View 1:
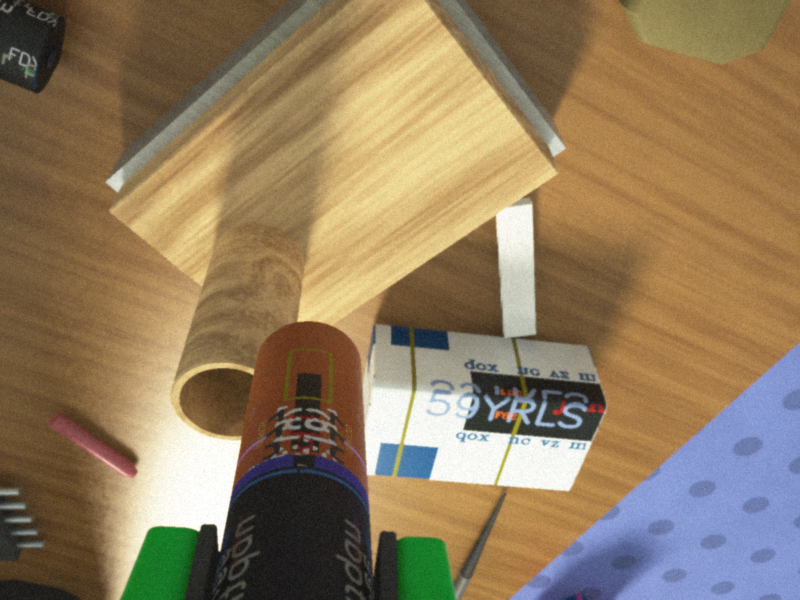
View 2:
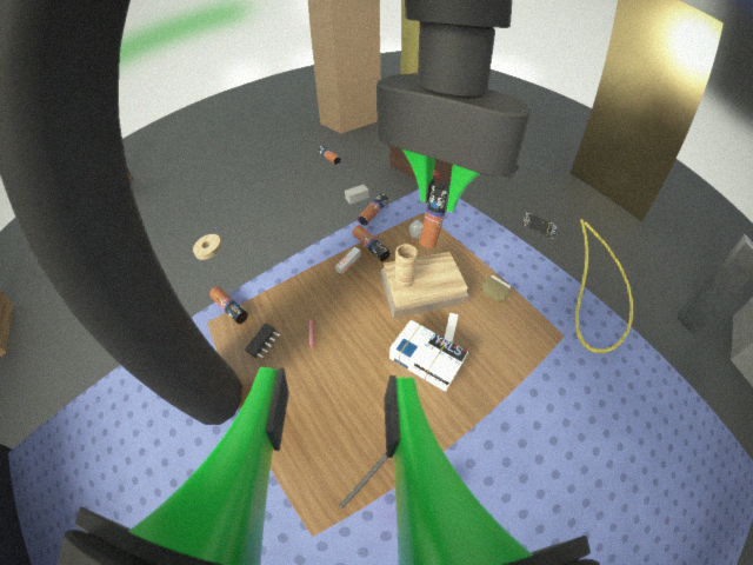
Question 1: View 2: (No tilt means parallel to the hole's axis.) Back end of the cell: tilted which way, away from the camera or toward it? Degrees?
Away from the camera, 10.7°
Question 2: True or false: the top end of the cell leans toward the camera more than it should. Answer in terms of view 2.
False
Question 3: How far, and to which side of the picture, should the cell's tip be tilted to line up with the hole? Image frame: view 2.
6.2° to the right
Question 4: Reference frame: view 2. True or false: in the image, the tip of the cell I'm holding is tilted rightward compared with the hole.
False
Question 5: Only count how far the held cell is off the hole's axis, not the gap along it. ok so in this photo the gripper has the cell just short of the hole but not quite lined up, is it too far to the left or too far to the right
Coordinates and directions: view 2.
too far to the right
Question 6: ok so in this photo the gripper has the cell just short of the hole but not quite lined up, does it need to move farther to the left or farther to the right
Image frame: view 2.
farther to the left
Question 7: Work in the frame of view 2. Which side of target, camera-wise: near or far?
Far.
